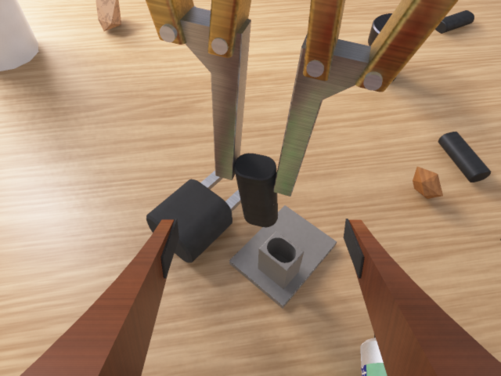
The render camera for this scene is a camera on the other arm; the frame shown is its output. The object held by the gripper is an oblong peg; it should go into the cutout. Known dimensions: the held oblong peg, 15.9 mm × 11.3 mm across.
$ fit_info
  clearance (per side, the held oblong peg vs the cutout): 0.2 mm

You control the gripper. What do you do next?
Swing the oblong peg's tail end 4° to the right and 5° further from the camera, pivoting on its bottom. Twist it 25° clockwise, as seen from its tail end. Move the oblong peg 12 mm to the right. Then guide it straight in.
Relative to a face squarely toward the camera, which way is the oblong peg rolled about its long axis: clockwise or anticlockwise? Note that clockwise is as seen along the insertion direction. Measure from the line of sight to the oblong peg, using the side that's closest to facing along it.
clockwise
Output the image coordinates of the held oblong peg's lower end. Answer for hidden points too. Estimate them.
(260, 215)
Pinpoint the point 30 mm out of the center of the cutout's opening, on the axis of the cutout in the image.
(286, 219)
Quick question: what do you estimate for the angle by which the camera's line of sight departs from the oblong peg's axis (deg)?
28
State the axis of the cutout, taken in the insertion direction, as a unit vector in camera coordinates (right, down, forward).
[-0.01, 0.60, 0.80]
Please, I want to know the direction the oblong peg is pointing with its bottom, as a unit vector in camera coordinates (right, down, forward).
[0.07, 0.52, 0.85]
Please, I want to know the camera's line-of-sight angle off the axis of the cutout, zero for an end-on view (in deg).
28
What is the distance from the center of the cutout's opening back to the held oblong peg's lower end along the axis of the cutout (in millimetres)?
31
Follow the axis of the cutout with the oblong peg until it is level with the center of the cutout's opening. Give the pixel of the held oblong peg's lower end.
(259, 247)
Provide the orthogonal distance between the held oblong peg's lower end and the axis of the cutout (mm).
12
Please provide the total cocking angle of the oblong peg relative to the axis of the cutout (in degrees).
7
